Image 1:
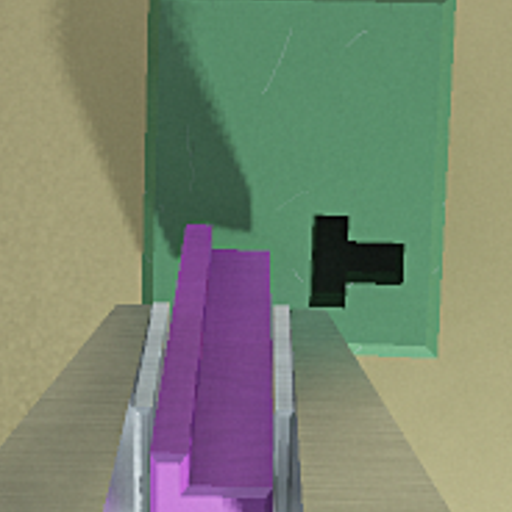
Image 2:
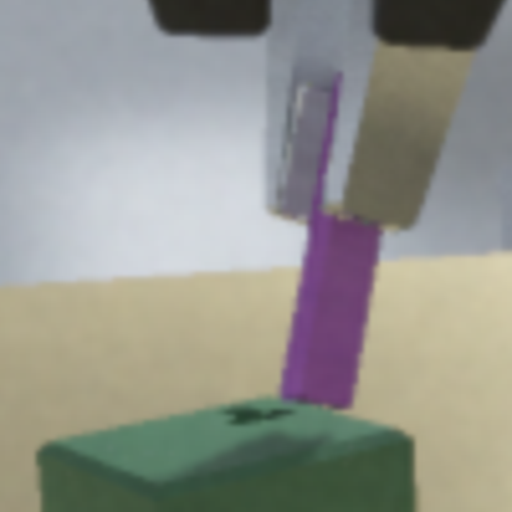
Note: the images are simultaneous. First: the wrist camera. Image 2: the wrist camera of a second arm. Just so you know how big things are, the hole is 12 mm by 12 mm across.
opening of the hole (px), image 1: [357, 262]
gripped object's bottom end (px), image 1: [228, 262]
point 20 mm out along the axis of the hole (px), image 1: [358, 271]
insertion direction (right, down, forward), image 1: [0.07, -0.11, 0.99]
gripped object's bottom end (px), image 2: [306, 404]
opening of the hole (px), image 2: [249, 413]
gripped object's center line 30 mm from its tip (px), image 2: [338, 221]
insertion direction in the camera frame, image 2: [0.06, 0.98, 0.19]
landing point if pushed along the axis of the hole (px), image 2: [307, 429]
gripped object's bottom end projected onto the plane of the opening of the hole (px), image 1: [231, 260]
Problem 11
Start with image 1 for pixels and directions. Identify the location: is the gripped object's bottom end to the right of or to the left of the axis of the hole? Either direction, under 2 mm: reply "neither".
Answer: left
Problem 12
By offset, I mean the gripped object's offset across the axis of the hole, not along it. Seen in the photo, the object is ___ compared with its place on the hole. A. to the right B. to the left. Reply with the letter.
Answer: B
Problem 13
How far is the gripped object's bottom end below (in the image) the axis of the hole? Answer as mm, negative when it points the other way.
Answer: -0.2
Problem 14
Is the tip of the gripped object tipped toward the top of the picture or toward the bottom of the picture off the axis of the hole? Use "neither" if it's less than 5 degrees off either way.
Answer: up
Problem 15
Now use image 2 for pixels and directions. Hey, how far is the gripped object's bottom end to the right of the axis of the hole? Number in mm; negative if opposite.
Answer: 9.5
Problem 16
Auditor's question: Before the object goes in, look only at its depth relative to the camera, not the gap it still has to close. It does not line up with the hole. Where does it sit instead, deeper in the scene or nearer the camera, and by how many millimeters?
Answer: Nearer the camera, 13.4 mm
